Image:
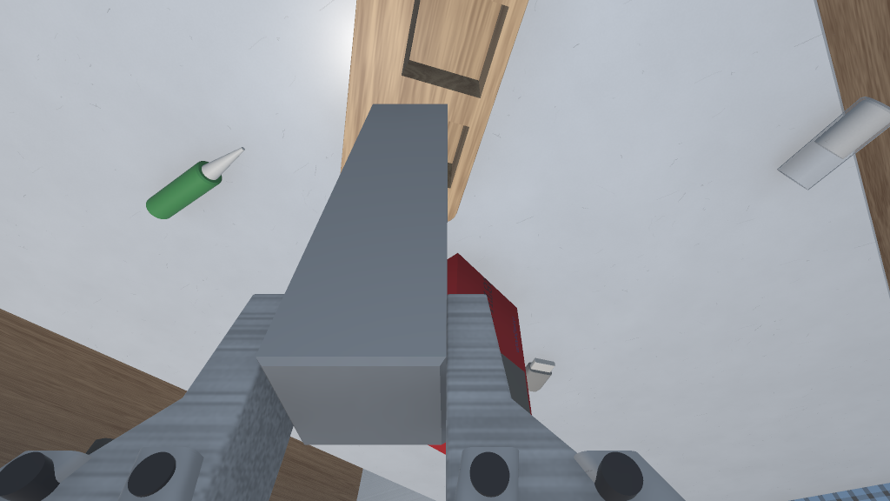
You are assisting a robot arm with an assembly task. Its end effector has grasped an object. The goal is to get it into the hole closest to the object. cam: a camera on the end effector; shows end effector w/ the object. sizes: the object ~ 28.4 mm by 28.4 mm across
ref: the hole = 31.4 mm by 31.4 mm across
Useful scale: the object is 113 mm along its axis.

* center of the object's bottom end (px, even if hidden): x=412, y=138
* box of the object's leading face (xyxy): [376, 105, 445, 168]
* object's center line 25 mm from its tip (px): x=407, y=167
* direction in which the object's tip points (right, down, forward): [0.00, -0.63, 0.78]
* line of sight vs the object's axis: 24 deg
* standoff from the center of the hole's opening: 12.5 mm
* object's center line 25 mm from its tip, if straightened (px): x=404, y=166
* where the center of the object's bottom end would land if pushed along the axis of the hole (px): x=415, y=126
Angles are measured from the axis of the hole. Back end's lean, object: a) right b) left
a
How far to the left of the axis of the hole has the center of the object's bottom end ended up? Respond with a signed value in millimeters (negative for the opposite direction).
6.7
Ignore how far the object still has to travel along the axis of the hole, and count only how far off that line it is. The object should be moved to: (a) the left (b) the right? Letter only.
b
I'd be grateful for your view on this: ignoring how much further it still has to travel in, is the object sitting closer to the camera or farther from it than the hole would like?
closer
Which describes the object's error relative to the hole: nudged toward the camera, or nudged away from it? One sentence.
It's nudged toward the camera.
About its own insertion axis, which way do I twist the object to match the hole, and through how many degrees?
Clockwise, through 15 degrees.
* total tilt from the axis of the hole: 2 deg
